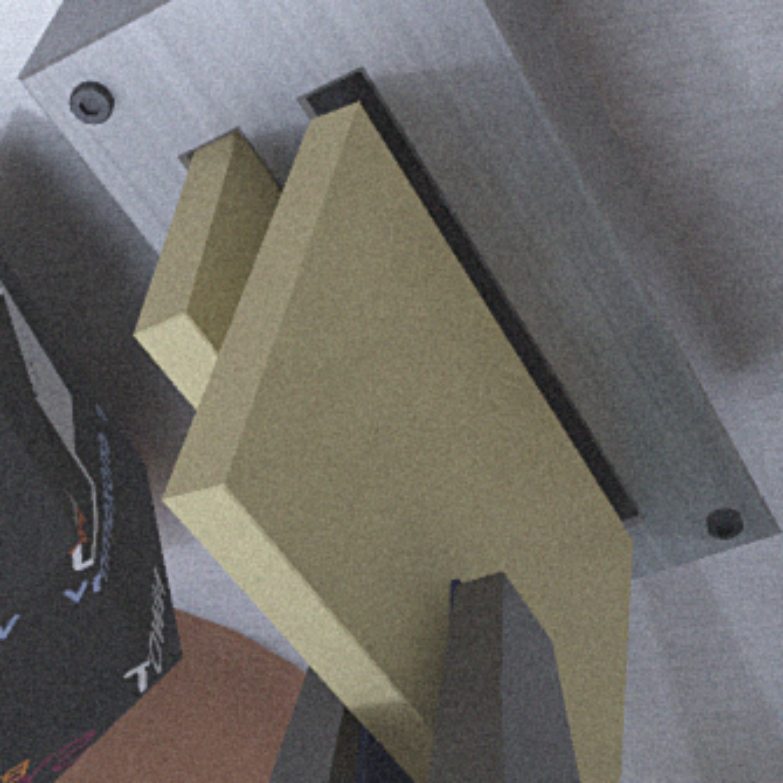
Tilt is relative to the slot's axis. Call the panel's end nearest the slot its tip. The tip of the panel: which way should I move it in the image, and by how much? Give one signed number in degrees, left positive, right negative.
7°

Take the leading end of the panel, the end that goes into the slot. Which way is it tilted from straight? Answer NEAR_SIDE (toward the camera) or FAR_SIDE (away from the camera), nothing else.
NEAR_SIDE
